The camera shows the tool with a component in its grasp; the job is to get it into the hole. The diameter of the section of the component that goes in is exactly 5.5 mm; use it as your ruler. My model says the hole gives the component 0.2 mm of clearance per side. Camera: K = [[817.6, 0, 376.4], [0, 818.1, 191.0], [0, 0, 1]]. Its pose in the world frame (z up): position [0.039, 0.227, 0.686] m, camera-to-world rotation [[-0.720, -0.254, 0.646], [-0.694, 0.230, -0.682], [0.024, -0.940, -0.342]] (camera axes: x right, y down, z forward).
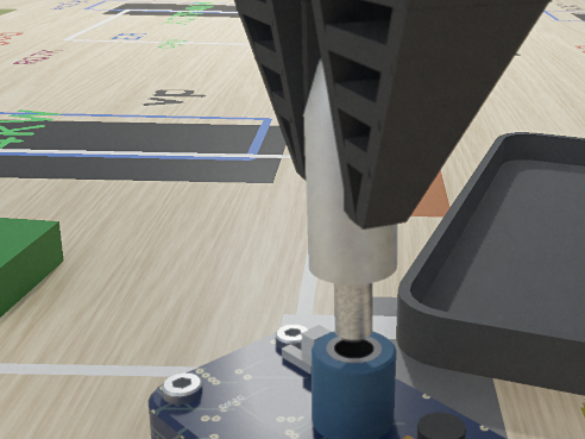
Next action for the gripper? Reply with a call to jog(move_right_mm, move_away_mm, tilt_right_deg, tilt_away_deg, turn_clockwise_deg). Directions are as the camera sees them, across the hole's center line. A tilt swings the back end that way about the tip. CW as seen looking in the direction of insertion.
jog(0.1, 0.8, 1, -1, 0)
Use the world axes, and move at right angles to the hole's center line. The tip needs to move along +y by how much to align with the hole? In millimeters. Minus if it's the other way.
-0.6
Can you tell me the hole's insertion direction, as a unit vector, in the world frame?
[0.00, 0.00, -1.00]
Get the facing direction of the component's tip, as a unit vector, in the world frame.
[-0.03, -0.01, -1.00]
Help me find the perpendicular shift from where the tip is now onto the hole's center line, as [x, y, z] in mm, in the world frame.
[0.5, -0.6, 0.0]
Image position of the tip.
(353, 335)
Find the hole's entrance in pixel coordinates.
(354, 348)
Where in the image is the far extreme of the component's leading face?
(353, 328)
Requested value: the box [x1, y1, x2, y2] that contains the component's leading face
[340, 328, 367, 342]
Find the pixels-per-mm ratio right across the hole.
6.8
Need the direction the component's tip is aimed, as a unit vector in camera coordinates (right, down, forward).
[0.00, 0.94, 0.33]
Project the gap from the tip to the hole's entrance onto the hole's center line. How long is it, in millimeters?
2.6 mm
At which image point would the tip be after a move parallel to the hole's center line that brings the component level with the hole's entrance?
(353, 351)
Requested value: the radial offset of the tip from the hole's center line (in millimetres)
0.8 mm
